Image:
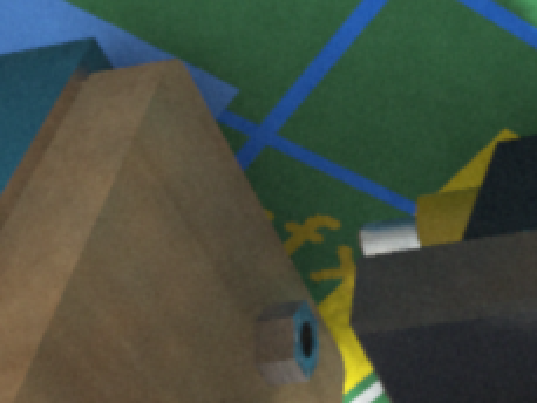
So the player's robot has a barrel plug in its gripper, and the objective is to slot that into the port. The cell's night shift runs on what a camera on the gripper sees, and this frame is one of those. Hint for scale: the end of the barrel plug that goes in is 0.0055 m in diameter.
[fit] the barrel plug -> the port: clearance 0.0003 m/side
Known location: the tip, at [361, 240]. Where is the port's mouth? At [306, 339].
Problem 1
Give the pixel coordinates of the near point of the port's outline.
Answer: [300, 341]
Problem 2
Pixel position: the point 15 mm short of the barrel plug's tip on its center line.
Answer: [448, 227]
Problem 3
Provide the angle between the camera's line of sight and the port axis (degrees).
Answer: 70 degrees
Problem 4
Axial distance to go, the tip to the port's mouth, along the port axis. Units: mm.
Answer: 12.6 mm
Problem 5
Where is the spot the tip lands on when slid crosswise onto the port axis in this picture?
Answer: [377, 329]
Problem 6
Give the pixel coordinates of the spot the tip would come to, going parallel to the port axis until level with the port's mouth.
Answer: [290, 251]
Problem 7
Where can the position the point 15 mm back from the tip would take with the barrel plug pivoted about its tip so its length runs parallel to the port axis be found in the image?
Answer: [448, 227]
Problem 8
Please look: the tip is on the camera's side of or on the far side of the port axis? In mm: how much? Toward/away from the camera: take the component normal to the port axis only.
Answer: Camera's side, 4.2 mm
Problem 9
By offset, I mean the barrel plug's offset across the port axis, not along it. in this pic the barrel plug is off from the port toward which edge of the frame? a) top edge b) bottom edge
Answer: a
